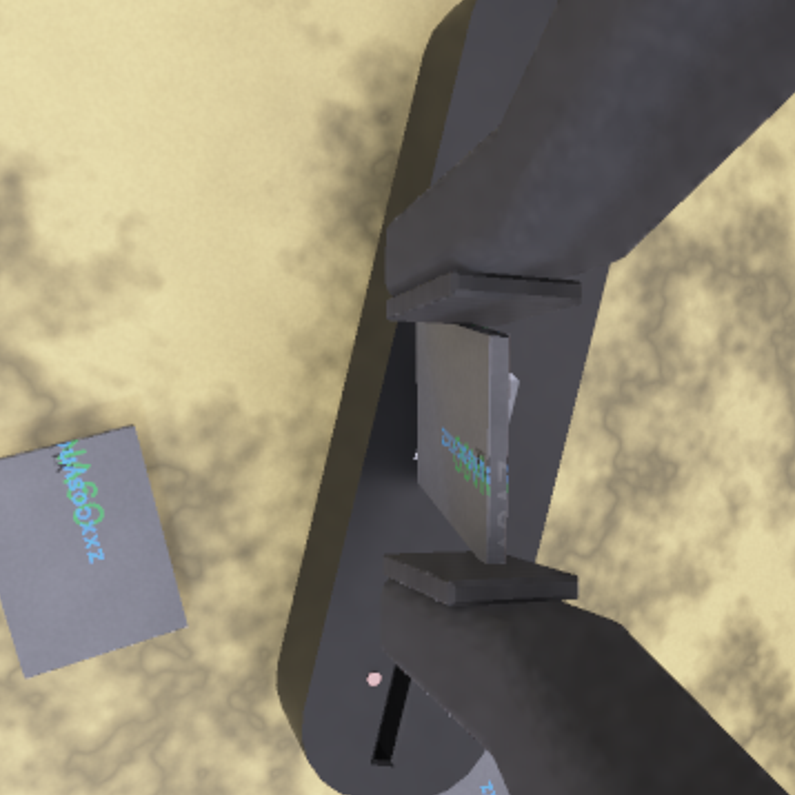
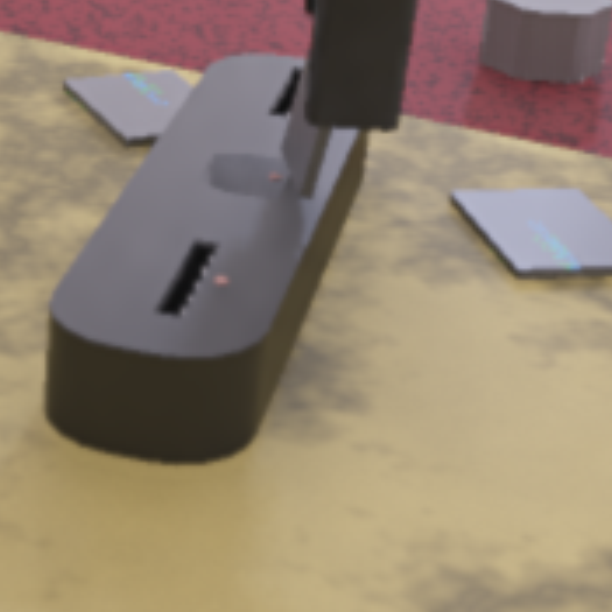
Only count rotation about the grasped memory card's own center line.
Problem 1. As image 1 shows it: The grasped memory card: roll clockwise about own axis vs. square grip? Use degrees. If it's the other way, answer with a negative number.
-4

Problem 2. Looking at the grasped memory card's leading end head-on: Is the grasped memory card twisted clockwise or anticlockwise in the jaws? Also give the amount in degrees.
4 degrees clockwise

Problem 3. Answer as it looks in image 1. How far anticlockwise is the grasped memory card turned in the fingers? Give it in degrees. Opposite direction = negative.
+4
